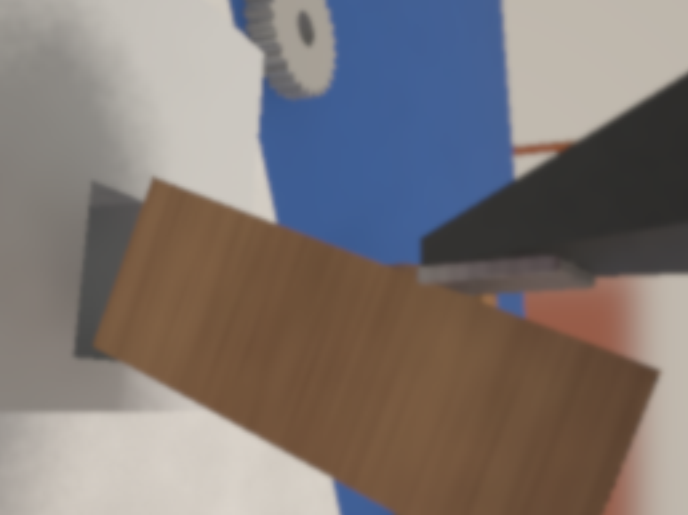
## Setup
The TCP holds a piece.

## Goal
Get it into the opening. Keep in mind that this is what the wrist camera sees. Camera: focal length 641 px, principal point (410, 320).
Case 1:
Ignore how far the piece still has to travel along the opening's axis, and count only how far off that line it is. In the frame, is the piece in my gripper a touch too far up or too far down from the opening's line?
up
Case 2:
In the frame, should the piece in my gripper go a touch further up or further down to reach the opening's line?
down
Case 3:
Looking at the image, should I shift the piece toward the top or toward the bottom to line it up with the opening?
Shift it toward the bottom of the image.
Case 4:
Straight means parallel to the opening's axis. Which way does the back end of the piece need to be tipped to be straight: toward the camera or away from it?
The back end needs to be tipped away from the camera.
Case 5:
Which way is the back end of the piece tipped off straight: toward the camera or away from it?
The back end is tipped toward the camera.
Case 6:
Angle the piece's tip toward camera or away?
toward
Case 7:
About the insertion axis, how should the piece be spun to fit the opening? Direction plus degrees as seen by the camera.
CW 3°
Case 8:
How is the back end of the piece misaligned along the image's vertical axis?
Tilted down
